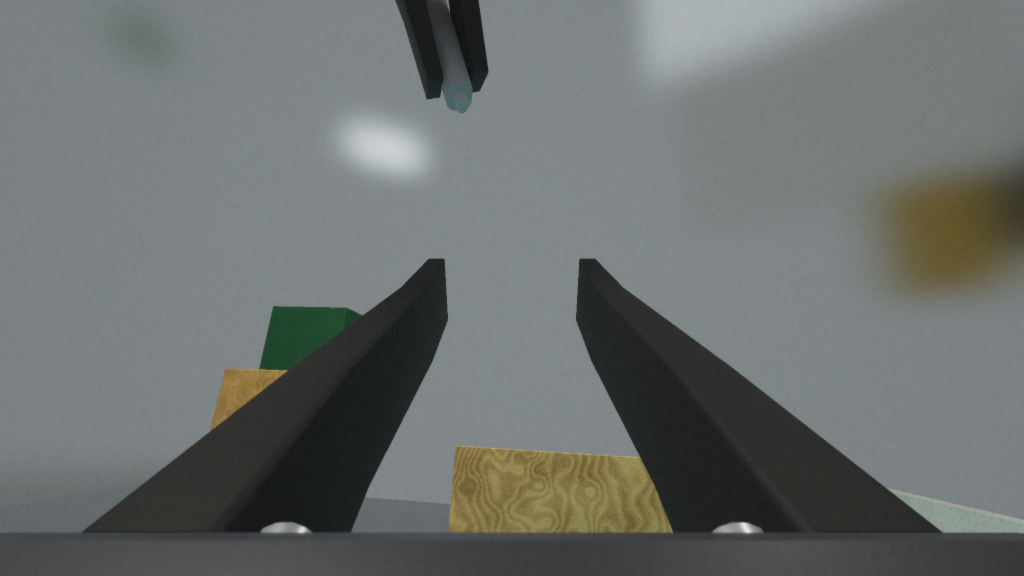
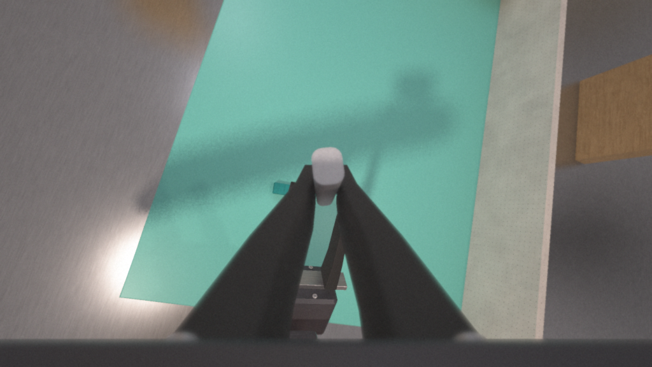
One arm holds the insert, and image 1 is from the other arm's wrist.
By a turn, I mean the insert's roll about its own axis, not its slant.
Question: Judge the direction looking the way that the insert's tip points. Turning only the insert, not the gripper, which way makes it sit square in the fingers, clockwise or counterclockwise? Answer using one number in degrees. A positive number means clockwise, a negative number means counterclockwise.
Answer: 7
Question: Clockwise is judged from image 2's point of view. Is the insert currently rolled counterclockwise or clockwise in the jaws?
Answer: counterclockwise
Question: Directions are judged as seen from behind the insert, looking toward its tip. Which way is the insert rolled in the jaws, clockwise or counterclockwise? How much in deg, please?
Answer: counterclockwise, 7°
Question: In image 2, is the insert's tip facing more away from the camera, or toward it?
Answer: away
